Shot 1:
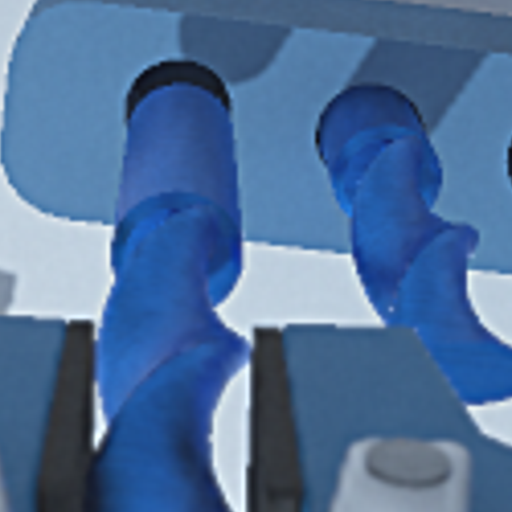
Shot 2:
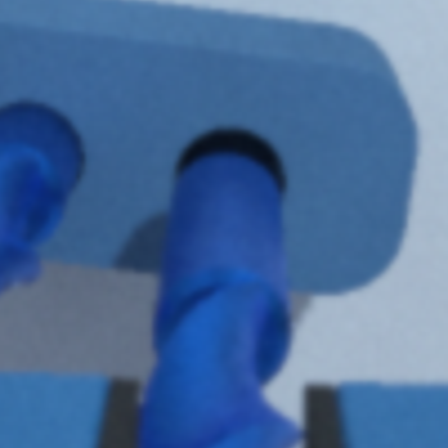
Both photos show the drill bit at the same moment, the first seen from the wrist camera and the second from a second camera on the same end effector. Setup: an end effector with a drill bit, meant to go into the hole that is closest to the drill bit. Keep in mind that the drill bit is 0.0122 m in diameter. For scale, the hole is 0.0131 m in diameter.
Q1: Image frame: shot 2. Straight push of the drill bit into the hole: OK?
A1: Yes. It's lined up and straight, so slide it straight in.
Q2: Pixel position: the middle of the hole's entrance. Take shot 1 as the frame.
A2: [178, 111]
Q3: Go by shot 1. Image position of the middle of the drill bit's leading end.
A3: [180, 132]
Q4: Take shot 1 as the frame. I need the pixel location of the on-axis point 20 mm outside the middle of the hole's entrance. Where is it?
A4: [176, 158]
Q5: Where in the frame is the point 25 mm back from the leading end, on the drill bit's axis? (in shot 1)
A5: [178, 201]
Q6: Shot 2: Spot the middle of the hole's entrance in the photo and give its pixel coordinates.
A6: [229, 182]
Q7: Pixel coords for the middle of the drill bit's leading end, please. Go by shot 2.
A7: [225, 205]
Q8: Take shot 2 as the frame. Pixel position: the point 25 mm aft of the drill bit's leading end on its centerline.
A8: [223, 277]
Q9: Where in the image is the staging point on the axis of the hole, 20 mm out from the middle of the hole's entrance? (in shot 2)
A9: [228, 234]
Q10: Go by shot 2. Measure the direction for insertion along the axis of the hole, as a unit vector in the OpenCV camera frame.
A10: [0.01, -0.19, 0.98]
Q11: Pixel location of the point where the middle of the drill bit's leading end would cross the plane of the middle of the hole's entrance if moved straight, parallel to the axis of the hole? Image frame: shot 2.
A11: [226, 182]
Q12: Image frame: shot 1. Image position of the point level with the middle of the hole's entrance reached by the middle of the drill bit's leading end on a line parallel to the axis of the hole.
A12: [181, 112]
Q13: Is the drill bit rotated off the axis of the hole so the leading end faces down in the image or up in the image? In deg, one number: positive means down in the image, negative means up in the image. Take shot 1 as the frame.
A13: 0
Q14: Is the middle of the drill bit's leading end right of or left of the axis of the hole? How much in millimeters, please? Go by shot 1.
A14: 0.4 mm right
